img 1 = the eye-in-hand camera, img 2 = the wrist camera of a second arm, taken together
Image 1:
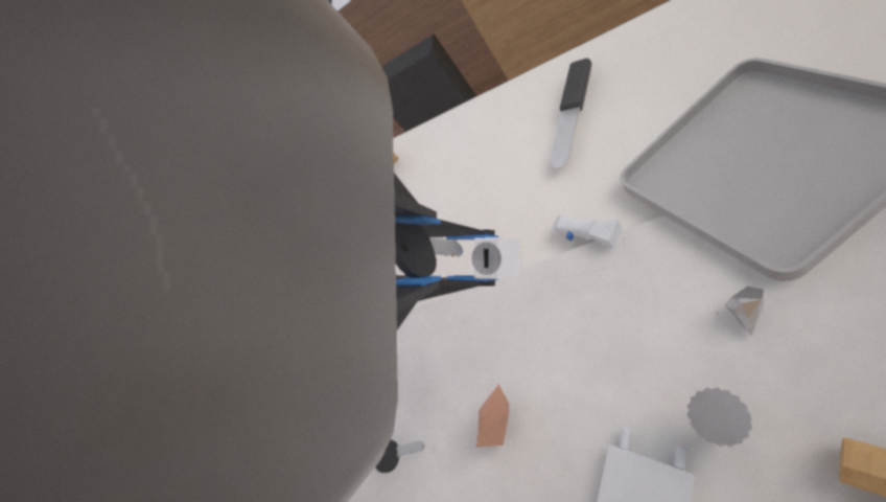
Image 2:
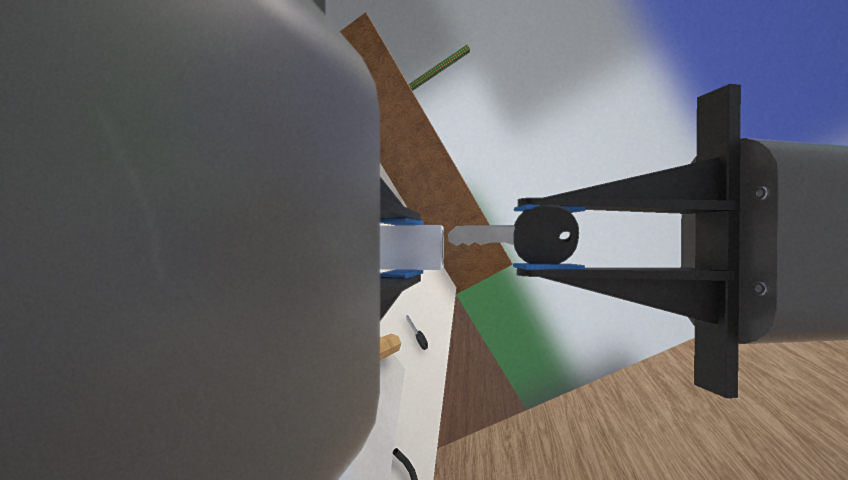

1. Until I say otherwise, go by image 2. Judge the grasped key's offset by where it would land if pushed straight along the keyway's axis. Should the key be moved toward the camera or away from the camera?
away from the camera

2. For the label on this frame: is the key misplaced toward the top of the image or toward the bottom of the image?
Top

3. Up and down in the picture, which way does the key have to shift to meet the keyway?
Down
